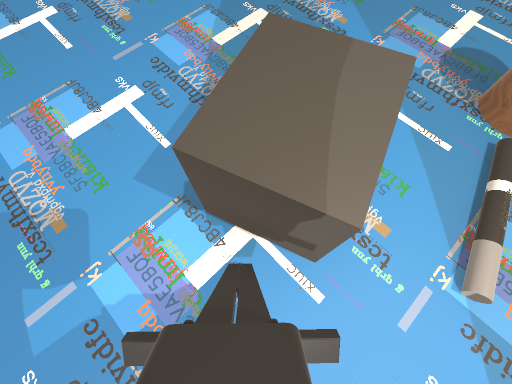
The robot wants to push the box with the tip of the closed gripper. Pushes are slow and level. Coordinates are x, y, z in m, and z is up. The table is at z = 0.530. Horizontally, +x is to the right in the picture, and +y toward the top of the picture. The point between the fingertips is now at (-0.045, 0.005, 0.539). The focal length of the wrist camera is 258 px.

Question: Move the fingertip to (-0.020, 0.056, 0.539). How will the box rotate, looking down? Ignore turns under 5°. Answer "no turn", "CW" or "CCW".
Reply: no turn
